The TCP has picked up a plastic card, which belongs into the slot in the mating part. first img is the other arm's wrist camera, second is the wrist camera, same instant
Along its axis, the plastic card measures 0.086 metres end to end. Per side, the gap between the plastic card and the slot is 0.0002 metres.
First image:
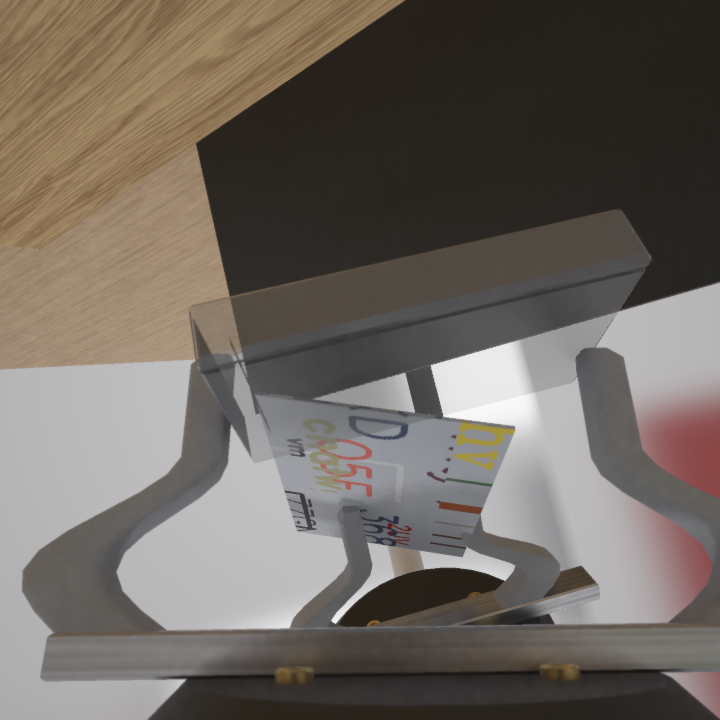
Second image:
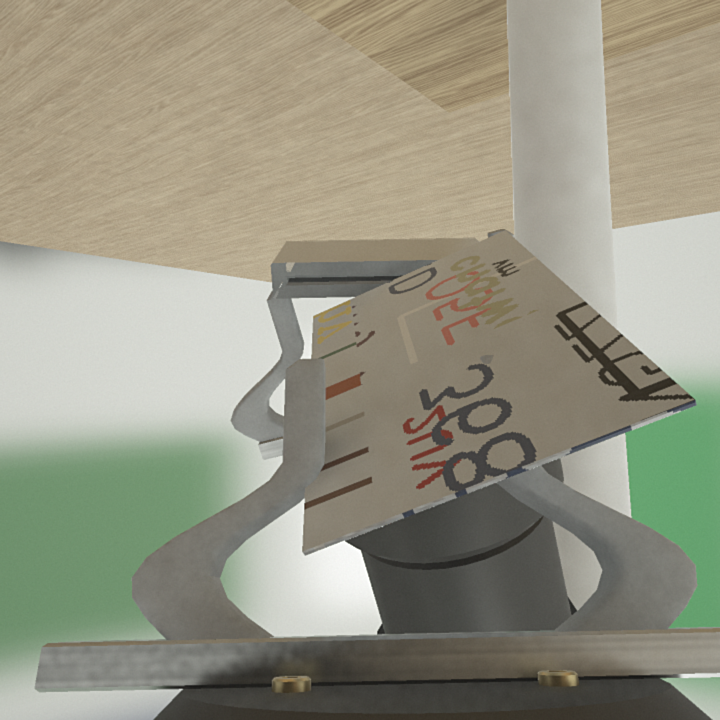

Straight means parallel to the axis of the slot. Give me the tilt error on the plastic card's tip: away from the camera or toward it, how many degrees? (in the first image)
Away from the camera, 6°
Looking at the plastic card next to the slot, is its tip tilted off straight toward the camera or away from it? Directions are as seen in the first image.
Its tip is tilted off away from the camera.
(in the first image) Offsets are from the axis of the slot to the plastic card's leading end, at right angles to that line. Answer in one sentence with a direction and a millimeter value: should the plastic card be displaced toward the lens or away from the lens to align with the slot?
It should be displaced 0.9 mm toward the lens.
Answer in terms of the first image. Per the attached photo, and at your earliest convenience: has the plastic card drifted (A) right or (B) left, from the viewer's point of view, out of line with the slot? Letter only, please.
B
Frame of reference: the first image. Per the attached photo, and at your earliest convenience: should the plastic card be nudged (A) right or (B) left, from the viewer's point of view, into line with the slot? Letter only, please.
A
